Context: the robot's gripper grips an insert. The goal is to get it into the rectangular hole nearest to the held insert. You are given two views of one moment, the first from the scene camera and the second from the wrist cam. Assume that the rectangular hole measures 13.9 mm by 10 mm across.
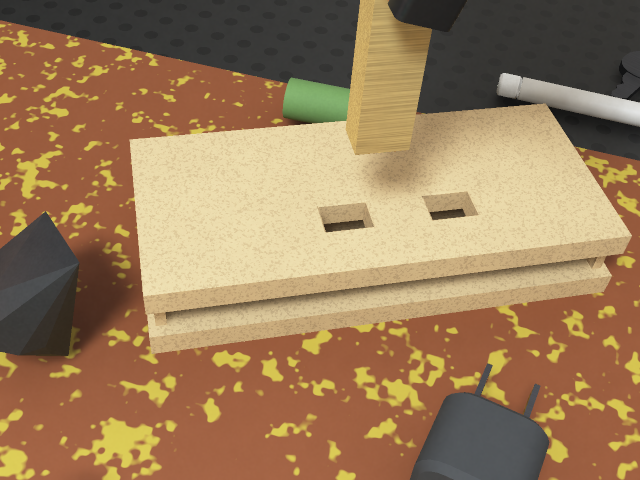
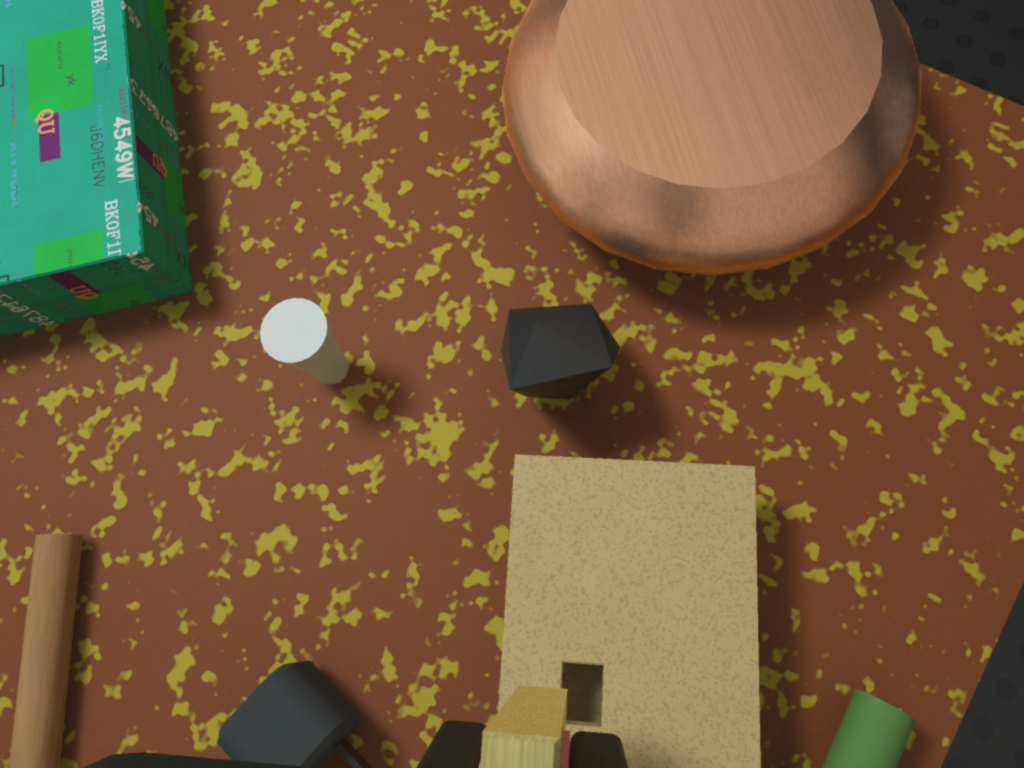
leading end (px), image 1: (376, 141)
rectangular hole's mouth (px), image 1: (346, 216)
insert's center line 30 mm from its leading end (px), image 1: (392, 36)
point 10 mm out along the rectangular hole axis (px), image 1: (349, 190)
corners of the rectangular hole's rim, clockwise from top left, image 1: (318, 206), (365, 201), (374, 225), (326, 231)
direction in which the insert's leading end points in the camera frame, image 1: [-0.06, 0.69, 0.72]
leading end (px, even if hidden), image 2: (541, 723)
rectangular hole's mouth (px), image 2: (582, 694)
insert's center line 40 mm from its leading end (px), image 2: (529, 759)
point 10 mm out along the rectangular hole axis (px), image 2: (582, 698)
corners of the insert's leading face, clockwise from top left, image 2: (522, 688), (563, 692), (560, 758), (518, 754)
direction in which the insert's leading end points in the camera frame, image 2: [0.08, 0.28, 0.96]
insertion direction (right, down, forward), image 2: [0.08, 0.28, 0.96]
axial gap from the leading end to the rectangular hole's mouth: 33.8 mm
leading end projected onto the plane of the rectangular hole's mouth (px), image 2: (547, 703)
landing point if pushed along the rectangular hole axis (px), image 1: (362, 235)

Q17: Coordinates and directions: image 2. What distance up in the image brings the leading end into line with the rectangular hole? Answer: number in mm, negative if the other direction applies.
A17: 2.2

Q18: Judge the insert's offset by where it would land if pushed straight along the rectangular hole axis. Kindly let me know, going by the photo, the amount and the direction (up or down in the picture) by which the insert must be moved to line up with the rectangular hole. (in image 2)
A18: Up, 2.2 mm

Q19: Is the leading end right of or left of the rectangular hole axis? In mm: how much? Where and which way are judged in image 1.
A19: right, 5.3 mm

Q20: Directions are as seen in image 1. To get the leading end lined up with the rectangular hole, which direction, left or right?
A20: left
